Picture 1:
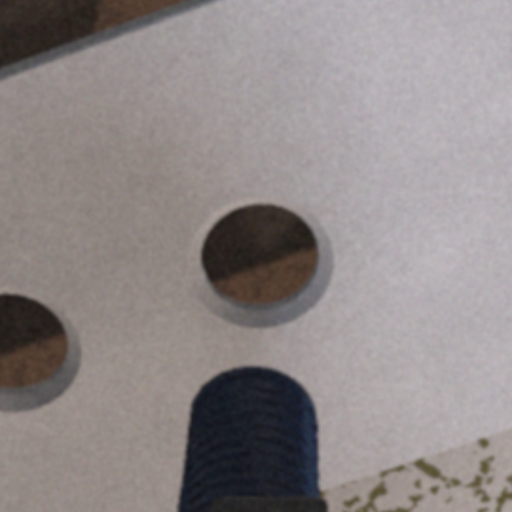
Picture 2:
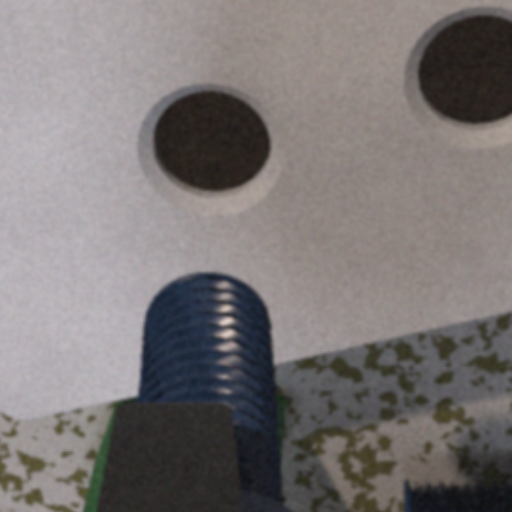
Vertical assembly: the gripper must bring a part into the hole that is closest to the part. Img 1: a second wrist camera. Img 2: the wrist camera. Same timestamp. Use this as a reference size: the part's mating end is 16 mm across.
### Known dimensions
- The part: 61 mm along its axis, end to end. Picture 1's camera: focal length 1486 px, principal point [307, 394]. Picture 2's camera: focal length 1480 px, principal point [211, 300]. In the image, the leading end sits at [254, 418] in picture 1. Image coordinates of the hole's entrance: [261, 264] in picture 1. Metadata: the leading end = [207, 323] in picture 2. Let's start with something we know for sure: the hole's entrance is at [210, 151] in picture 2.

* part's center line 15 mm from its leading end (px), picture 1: [250, 490]
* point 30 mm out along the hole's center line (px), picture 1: [275, 368]
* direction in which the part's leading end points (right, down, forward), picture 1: [0.00, -0.53, 0.85]
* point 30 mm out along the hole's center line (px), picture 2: [189, 256]
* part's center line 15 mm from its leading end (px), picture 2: [207, 396]
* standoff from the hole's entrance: 43.6 mm
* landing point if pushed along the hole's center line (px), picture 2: [234, 159]
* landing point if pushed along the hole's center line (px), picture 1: [236, 257]
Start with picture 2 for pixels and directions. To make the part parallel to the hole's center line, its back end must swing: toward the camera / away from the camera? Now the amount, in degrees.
away, 1.3 degrees
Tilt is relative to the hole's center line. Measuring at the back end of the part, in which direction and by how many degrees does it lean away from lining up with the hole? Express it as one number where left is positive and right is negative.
-4.9°
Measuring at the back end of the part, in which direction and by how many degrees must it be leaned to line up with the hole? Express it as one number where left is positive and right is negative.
+4.9°
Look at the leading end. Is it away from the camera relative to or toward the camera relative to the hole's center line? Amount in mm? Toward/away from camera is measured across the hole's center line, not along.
away, 0.6 mm
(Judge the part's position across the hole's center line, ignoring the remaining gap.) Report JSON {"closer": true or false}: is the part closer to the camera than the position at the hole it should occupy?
{"closer": false}
